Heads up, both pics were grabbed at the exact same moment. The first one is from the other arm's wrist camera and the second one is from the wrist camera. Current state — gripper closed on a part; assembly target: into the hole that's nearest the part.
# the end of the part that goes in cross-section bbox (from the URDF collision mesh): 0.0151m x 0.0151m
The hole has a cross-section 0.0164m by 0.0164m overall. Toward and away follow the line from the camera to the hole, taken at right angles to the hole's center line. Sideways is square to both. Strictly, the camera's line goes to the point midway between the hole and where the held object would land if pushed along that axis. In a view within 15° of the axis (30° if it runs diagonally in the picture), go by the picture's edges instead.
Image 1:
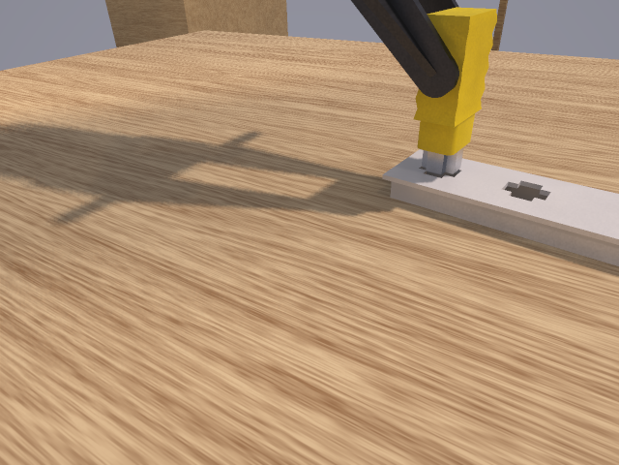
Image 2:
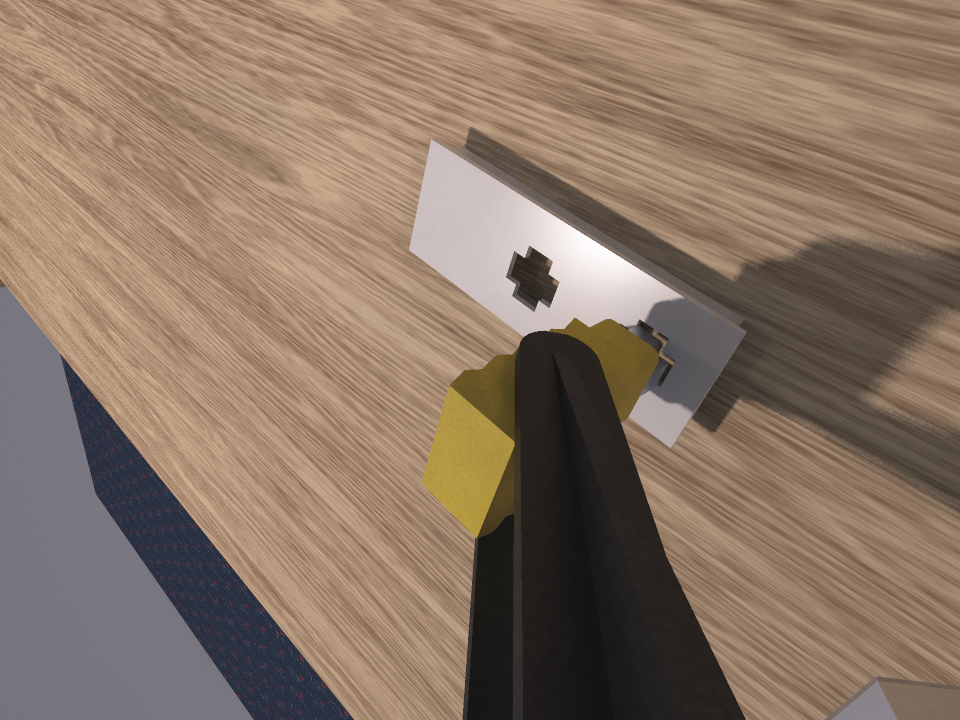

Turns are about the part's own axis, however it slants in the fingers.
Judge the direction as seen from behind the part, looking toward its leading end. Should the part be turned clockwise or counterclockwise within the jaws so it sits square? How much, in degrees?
3° counterclockwise
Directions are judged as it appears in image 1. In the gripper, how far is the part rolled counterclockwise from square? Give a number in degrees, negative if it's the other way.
-3
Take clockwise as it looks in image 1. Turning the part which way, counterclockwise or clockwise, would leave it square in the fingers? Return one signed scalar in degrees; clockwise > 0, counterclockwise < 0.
-3
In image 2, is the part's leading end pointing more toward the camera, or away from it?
away
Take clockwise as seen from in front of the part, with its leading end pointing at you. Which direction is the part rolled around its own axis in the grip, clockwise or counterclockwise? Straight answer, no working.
counterclockwise
